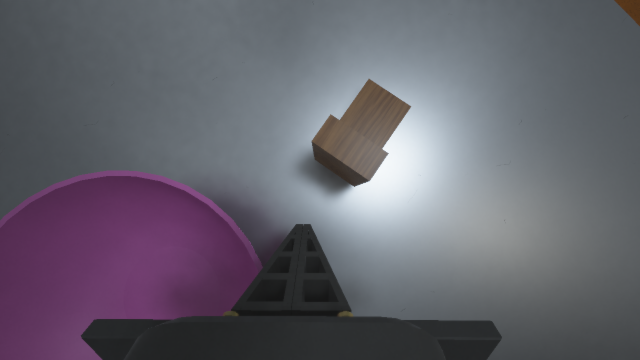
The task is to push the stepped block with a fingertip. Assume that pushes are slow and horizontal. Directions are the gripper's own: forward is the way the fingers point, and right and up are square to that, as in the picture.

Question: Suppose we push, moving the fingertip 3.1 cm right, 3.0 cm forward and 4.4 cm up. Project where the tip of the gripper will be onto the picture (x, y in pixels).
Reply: [359, 135]

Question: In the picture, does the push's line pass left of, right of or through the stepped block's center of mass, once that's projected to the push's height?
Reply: Through it

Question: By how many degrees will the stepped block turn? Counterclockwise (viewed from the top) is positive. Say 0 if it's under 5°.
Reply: 0

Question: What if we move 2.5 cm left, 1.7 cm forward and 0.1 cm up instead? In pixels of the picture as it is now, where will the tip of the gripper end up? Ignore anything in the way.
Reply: [264, 208]

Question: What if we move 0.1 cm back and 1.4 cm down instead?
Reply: [304, 248]

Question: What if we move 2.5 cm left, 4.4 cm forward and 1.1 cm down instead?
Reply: [274, 200]

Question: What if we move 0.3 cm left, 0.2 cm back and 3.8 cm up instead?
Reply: [293, 169]

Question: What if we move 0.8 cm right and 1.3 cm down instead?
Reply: [317, 246]

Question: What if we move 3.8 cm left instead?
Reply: [234, 229]
